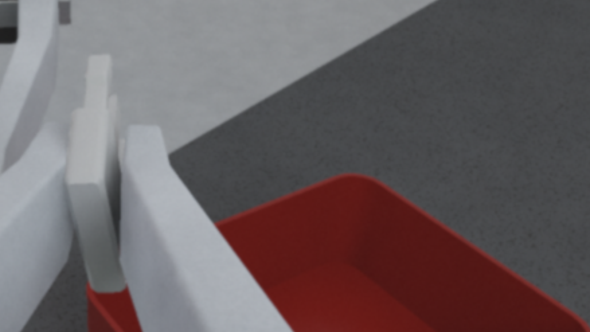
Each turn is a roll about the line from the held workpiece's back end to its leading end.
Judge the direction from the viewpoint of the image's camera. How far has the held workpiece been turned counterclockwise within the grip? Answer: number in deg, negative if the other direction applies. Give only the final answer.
7

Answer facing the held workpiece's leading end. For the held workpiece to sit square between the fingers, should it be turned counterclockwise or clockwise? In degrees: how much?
Counterclockwise, 7°

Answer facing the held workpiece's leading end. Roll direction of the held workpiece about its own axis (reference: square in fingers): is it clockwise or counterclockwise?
Clockwise
